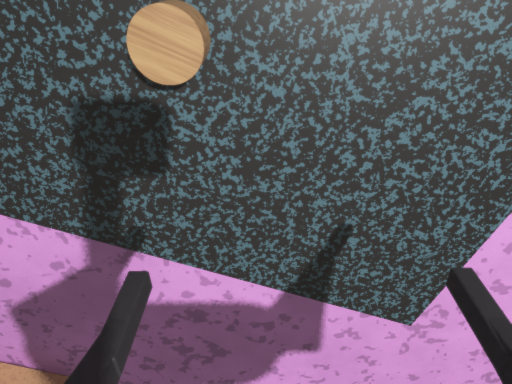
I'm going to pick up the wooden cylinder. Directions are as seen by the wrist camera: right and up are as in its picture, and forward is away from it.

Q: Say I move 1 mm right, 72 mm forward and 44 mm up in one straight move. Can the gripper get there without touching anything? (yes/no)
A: no
